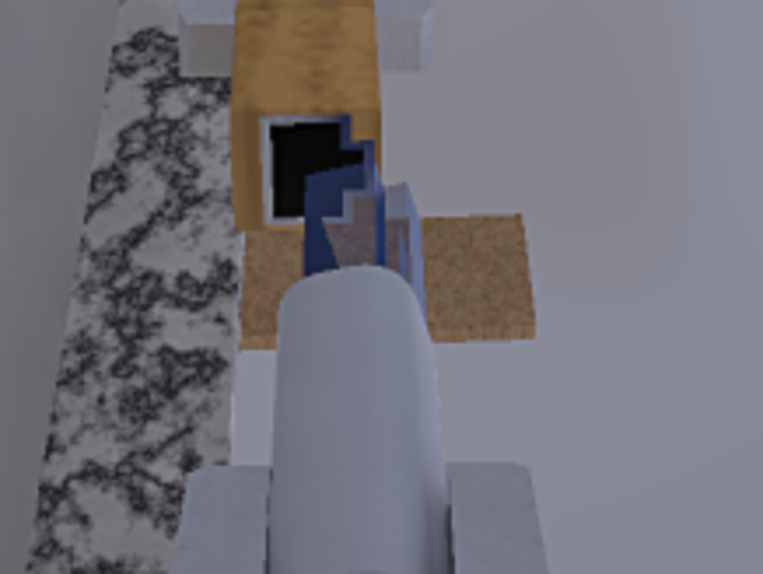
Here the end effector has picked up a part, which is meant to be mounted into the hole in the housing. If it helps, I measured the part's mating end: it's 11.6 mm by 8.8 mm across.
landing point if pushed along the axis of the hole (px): (355, 176)
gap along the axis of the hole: 5.2 mm

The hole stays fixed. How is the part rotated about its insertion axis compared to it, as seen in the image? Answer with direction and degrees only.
counterclockwise 15.3 degrees

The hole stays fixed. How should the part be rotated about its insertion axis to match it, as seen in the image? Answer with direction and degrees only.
clockwise 15.3 degrees
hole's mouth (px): (306, 170)
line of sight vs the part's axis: 40.5 degrees
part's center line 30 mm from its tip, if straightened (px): (369, 485)

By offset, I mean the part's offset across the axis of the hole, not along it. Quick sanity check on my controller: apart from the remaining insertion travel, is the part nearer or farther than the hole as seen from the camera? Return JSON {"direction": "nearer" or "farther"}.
{"direction": "farther"}
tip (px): (357, 213)
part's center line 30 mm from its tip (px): (359, 474)
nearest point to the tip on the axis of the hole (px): (307, 208)

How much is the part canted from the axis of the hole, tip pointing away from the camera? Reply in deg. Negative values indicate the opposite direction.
2.2

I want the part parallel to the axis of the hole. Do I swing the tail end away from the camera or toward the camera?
away
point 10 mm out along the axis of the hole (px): (307, 245)
